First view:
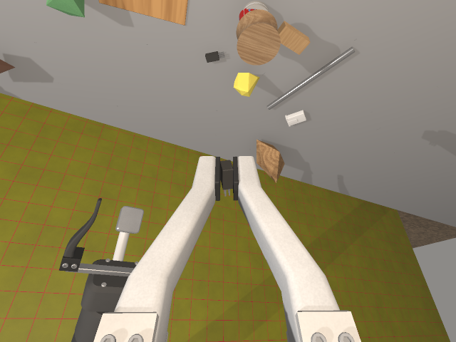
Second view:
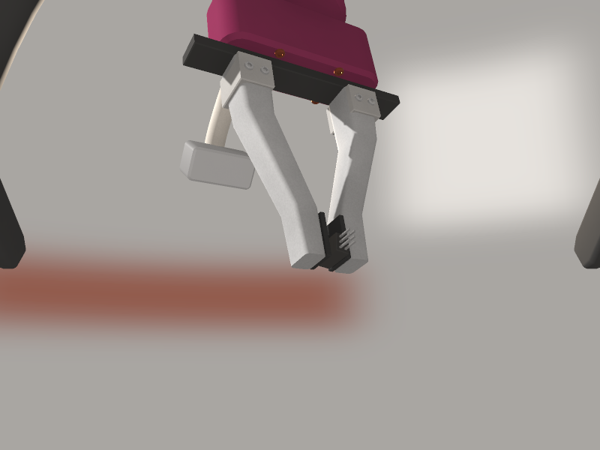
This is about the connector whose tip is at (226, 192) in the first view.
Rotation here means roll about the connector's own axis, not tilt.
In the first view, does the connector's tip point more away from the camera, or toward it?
Away
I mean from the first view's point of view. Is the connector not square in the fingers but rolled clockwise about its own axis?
No
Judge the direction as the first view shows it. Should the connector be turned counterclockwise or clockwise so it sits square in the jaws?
Clockwise
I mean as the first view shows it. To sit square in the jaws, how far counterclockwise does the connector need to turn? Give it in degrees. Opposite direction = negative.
-10
